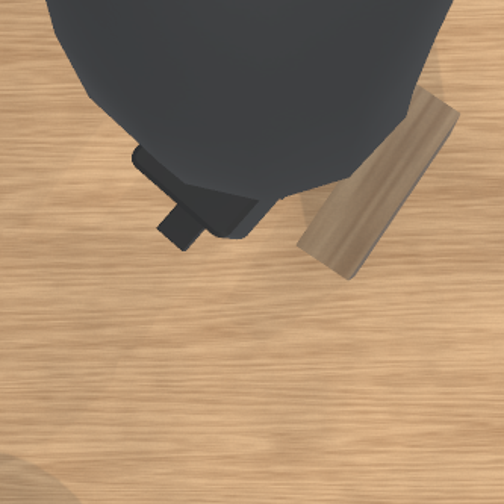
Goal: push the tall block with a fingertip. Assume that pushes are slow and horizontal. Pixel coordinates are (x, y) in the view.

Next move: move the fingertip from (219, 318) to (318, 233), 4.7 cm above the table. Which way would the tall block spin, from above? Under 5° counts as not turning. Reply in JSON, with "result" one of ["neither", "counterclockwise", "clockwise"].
{"result": "neither"}
